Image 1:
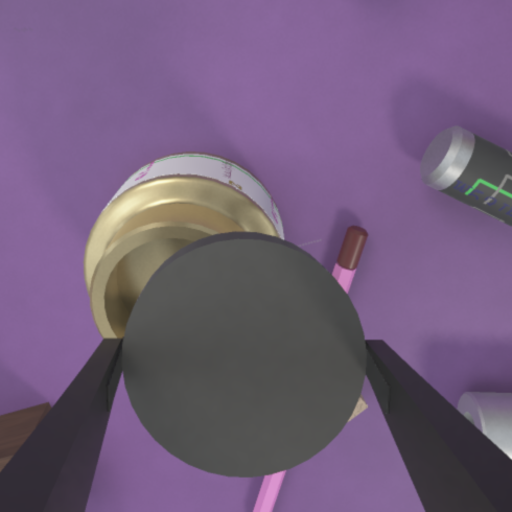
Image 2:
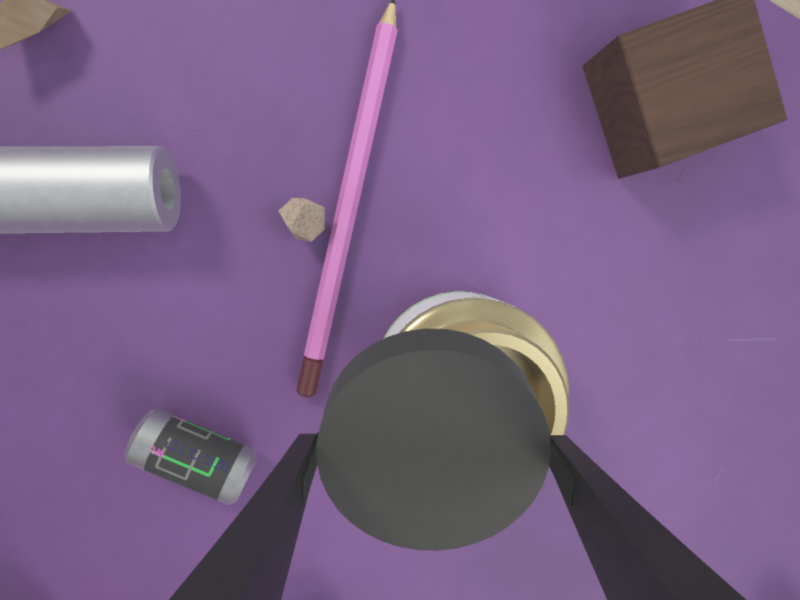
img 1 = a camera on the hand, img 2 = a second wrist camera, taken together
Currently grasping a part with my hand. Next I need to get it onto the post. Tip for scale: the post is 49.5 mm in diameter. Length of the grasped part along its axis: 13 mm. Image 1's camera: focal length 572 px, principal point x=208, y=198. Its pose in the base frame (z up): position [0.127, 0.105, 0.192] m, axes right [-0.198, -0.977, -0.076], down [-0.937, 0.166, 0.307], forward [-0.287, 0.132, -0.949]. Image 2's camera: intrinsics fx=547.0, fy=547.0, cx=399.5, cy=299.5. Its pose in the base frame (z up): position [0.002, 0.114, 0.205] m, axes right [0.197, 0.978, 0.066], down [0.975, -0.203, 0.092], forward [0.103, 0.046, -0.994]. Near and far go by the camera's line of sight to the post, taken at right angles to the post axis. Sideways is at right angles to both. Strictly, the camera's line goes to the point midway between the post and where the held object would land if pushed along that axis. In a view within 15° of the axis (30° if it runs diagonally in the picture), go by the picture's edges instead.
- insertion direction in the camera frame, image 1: [0.08, -0.31, 0.95]
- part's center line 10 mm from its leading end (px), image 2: x=432, y=449
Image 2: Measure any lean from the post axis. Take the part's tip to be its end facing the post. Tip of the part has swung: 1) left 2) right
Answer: 2
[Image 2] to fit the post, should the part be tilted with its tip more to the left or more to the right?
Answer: left
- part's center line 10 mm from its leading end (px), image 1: x=243, y=355
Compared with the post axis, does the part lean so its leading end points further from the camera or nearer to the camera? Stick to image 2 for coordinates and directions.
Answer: nearer
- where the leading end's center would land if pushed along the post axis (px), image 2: x=424, y=410
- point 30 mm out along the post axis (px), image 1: x=158, y=370
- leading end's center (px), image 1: x=241, y=341
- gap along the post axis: 14.7 mm
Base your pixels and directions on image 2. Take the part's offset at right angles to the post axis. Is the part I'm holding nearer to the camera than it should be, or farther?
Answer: It's nearer than it should be.
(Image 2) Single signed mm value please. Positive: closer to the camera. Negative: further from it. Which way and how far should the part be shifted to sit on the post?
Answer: -10.0
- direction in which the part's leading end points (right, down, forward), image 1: [0.01, -0.08, 1.00]
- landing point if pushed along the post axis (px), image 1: x=242, y=312
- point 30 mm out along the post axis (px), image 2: x=515, y=451
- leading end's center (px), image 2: x=430, y=427
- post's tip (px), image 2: x=487, y=413
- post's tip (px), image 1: x=176, y=306
